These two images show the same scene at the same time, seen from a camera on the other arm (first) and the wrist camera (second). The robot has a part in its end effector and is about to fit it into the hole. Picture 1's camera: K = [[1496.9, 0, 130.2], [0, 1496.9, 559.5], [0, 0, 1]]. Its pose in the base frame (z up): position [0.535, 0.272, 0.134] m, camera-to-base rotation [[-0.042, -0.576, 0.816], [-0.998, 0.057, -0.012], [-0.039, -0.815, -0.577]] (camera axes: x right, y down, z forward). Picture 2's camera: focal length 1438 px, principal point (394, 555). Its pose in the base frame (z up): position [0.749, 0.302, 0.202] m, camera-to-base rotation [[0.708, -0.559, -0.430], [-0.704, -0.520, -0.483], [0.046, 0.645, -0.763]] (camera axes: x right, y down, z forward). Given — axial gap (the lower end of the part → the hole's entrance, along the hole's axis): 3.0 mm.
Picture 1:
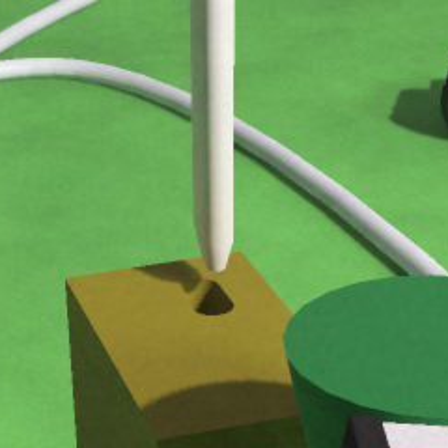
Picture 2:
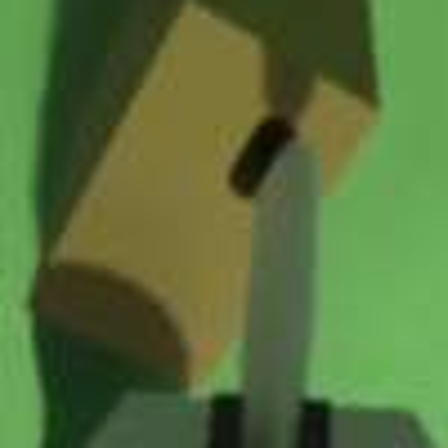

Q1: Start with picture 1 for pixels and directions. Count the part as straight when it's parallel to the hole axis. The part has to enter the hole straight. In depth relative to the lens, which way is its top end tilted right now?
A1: Toward the lens
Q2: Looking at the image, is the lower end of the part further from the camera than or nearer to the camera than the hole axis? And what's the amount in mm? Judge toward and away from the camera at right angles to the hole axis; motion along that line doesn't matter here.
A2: Further, 3.1 mm
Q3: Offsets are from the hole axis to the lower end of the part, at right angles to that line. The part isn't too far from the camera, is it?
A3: Yes, it is.
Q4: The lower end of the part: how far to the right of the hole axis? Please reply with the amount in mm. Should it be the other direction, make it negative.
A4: 0.9
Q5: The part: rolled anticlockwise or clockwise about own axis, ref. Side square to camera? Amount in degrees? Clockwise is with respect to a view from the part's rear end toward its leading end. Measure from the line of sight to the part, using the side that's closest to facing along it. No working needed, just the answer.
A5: Anticlockwise, 13°
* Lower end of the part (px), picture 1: (213, 261)
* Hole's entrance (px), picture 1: (206, 296)
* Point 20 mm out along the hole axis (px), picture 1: (204, 130)
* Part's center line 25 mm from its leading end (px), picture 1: (211, 49)
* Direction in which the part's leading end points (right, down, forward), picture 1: [0.04, 0.80, 0.60]
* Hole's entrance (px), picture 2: (262, 159)
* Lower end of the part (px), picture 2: (289, 159)
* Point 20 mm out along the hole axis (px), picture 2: (258, 249)
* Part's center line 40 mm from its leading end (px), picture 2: (275, 376)
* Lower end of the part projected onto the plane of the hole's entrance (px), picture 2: (289, 147)
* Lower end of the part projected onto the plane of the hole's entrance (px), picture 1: (213, 285)
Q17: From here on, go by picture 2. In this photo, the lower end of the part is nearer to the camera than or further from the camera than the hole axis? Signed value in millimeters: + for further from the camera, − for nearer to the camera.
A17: -1.6
